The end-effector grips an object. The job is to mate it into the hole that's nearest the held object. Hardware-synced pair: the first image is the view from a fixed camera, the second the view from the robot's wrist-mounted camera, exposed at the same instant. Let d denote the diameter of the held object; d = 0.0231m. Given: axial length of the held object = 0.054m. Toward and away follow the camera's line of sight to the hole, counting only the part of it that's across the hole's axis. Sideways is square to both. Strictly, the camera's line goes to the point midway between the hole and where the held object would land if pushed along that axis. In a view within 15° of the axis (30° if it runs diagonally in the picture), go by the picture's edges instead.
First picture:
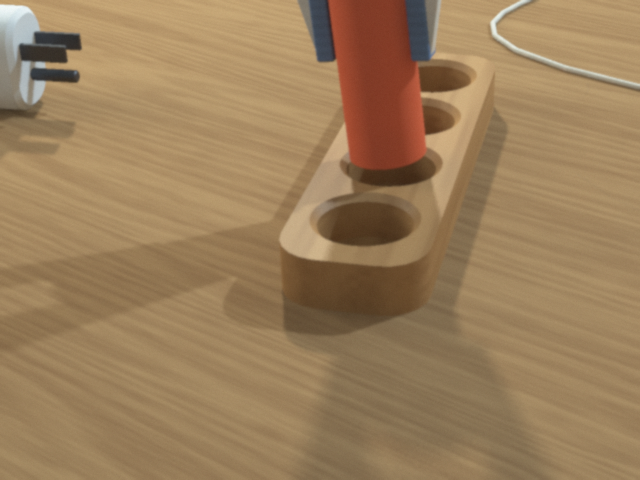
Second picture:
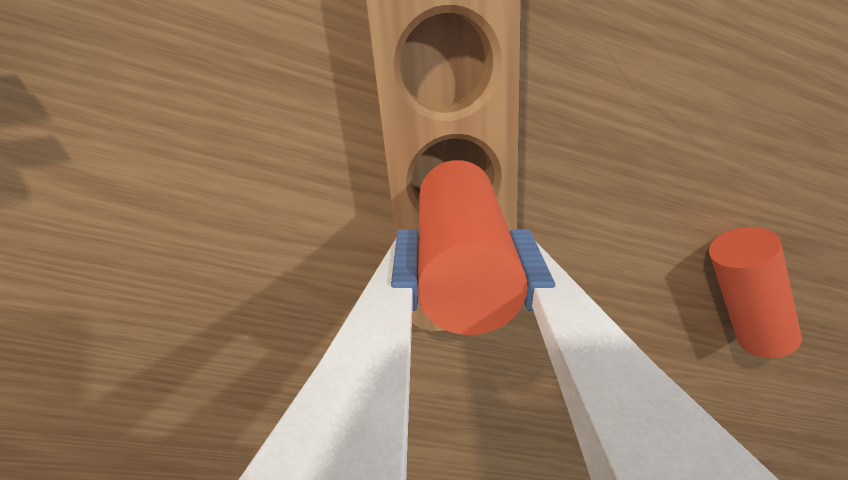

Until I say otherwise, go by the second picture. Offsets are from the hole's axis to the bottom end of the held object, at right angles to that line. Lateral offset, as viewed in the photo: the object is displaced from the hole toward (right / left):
Left

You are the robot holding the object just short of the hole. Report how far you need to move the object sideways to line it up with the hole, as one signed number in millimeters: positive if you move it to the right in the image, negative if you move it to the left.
+1.3 mm

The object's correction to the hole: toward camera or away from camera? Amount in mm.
Toward camera, 2.5 mm.

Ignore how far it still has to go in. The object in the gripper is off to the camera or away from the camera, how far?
Away from the camera, 2.5 mm.

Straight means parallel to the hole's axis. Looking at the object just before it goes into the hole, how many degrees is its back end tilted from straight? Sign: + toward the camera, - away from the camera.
+3°

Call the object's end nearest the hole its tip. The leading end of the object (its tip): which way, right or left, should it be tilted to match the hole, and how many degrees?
Left, 5°

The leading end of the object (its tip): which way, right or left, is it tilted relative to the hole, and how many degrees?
Right, 5°
